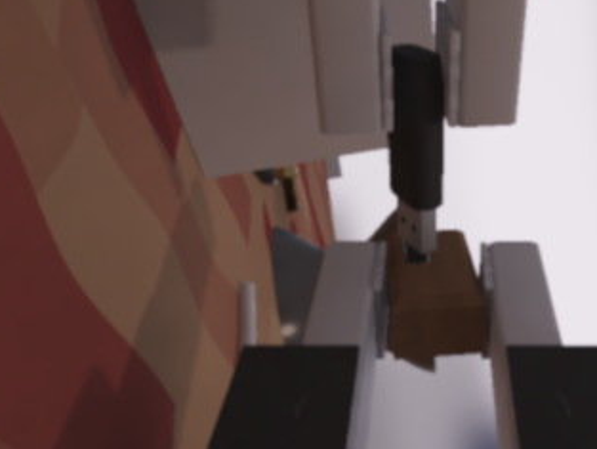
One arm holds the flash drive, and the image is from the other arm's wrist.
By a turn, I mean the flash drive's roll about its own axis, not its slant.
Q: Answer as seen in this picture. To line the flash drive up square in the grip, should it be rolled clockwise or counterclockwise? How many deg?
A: Clockwise, 22°
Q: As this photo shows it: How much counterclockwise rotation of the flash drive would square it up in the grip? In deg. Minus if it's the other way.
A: -22
